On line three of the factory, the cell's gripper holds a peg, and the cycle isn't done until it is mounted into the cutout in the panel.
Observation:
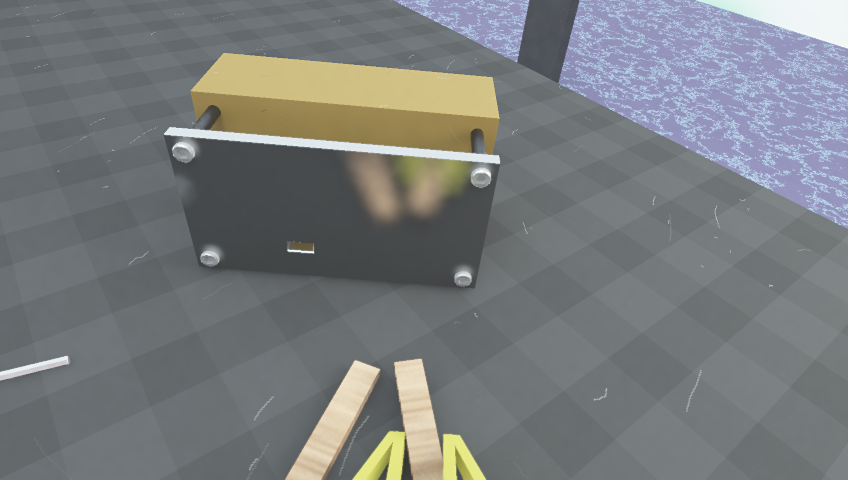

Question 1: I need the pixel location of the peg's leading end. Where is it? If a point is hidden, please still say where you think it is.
[407, 364]
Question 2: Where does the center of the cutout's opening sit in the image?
[300, 247]
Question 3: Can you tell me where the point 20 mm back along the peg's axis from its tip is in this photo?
[418, 418]
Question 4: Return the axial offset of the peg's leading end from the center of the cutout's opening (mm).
42 mm
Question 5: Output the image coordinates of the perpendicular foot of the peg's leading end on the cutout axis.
[271, 334]
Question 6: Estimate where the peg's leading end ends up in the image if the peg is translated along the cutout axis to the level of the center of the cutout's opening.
[413, 275]
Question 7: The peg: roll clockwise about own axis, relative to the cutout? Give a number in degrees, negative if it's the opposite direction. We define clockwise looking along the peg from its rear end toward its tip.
-3
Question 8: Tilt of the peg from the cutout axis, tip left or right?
left
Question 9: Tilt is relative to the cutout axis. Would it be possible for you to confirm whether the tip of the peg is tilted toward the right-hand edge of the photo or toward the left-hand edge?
It is tilted toward the left-hand edge.
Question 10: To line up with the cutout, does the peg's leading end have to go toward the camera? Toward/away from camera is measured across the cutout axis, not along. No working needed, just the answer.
yes
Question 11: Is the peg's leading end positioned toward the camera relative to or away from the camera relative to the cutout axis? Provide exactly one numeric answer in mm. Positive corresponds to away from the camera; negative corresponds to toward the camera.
+4
